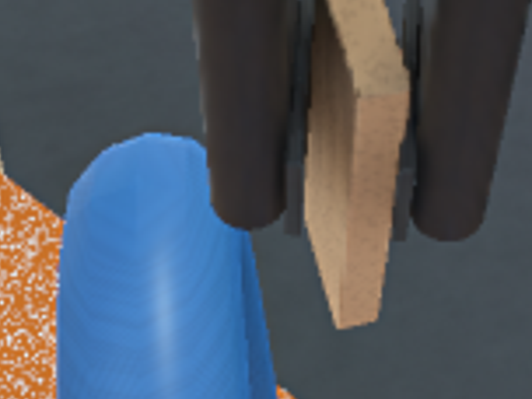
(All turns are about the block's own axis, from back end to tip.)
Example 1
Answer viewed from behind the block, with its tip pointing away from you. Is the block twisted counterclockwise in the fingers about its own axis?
yes

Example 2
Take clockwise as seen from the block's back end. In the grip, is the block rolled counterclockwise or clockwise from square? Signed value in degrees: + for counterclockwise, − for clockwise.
18
